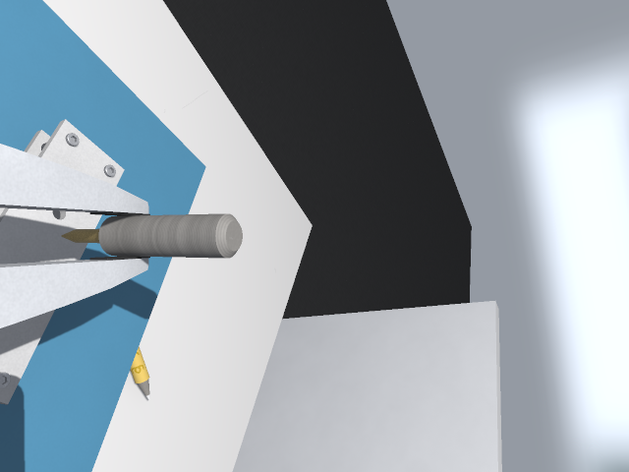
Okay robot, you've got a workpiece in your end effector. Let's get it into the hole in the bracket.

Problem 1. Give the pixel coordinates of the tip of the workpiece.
(62, 236)
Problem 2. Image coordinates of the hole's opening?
(59, 212)
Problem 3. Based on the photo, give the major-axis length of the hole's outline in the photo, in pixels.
15 px
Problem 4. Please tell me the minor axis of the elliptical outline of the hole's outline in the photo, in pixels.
13 px
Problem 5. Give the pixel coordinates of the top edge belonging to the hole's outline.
(57, 206)
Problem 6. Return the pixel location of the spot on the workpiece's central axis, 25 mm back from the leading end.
(119, 236)
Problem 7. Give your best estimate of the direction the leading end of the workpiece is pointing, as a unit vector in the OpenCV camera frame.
[-0.92, 0.00, 0.40]
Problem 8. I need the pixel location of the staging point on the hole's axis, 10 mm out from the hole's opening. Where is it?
(77, 207)
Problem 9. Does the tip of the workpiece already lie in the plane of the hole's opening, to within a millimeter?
no
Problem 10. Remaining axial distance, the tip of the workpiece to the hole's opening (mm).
8.3 mm
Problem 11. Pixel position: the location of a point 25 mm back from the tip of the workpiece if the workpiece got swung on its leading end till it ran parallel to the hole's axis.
(111, 223)
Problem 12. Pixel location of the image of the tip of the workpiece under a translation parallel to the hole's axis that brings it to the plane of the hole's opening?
(47, 239)
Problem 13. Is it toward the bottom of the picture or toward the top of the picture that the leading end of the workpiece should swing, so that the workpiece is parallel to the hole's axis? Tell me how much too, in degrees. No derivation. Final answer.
down, 10°
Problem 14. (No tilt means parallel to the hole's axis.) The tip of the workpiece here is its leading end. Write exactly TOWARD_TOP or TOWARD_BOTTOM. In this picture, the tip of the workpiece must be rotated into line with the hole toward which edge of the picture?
TOWARD_BOTTOM
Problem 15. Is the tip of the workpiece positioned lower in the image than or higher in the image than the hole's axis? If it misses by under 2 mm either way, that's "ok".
lower
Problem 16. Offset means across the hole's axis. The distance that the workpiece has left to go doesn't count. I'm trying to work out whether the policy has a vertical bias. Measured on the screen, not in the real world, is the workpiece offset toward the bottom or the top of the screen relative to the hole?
Bottom
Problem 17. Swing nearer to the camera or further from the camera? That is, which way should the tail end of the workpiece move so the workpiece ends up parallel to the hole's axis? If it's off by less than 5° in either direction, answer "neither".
neither
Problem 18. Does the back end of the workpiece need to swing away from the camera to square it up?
No
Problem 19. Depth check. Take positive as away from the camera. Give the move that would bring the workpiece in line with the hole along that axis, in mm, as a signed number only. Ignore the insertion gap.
+7.6
